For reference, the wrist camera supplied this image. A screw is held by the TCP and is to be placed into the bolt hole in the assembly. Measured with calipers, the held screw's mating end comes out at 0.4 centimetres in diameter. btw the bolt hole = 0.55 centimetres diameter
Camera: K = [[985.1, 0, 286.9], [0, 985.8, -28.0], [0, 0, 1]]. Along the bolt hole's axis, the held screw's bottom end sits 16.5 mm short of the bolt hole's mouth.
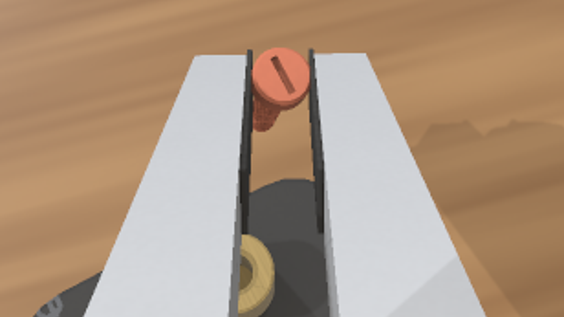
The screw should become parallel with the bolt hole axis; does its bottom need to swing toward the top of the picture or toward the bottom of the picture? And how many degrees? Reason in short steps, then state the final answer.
Bottom at (260, 119)
10 mm back along its center line: (271, 97)
If it were straight, that would be at (258, 96)
The difference has a component of 0.5 px toward the bottom of the picture
At about 7.22 px/mm, that's 0.5 / 7.22 = 0.1 mm
Its back end leans asin(0.1 / 10) = 1° that way, so its bottom points toward the top of the picture
Answer: 1 degree down

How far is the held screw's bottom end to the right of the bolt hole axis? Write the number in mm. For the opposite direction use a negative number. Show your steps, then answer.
Bottom at (260, 119), bolt hole at (234, 271)
Gap along the axis ≈ 16.5 mm
Pushed straight in, it lands at (263, 150)
Its miss has a component of 26.4 px right
Scale that way ≈ 6.55 px/mm
Offset = 26.4 / 6.55 = 4.0 mm
Answer: 4.0

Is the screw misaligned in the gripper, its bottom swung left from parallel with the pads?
yes

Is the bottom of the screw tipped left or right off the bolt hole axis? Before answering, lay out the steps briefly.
Bottom at (260, 119)
10 mm back along its center line: (271, 97)
If it were straight, that would be at (258, 96)
The difference has a component of 12.7 px right
At about 7.55 px/mm, that's 12.7 / 7.55 = 1.7 mm
Its back end leans asin(1.7 / 10) = 10° that way, so its bottom points left
Answer: left

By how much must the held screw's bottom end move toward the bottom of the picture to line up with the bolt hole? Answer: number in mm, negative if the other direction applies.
18.3
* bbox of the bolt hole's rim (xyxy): [216, 253, 252, 290]
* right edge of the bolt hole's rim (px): (252, 271)
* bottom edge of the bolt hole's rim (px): (234, 290)
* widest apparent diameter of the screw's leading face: 28 px
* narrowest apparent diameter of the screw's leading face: 27 px
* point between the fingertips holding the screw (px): (280, 76)
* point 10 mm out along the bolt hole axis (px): (231, 260)
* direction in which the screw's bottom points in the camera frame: [-0.17, 0.42, 0.89]
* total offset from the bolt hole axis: 18.8 mm
